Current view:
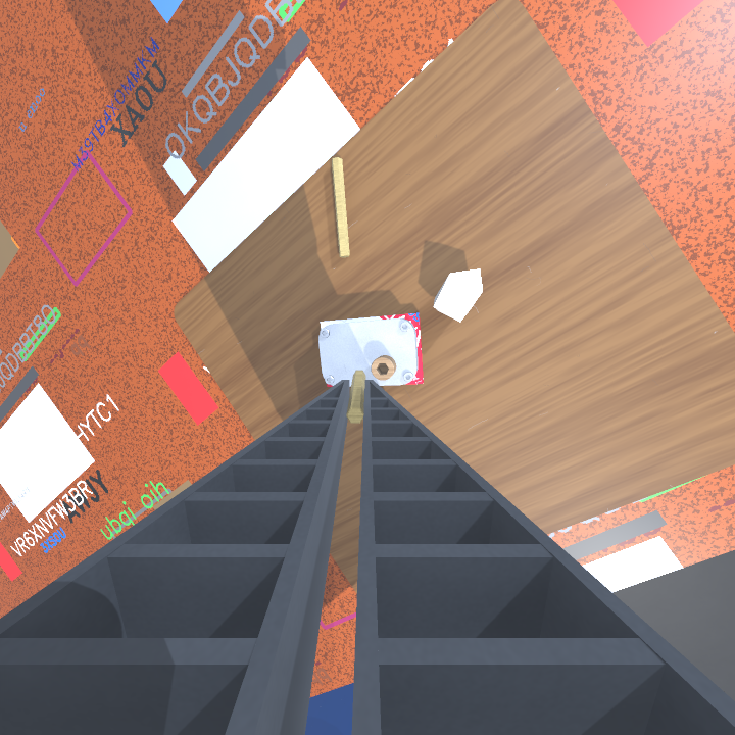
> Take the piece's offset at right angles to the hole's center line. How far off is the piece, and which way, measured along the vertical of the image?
1.5 mm toward the bottom

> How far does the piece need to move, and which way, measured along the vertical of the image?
1.5 mm toward the top

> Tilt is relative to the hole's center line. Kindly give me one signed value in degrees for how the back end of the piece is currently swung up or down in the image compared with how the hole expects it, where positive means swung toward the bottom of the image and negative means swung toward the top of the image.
+4°

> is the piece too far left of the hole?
yes

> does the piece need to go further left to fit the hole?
no

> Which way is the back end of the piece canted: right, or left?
It's canted right.

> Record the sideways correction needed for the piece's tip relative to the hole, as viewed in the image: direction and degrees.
Right, 14°

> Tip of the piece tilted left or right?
Left
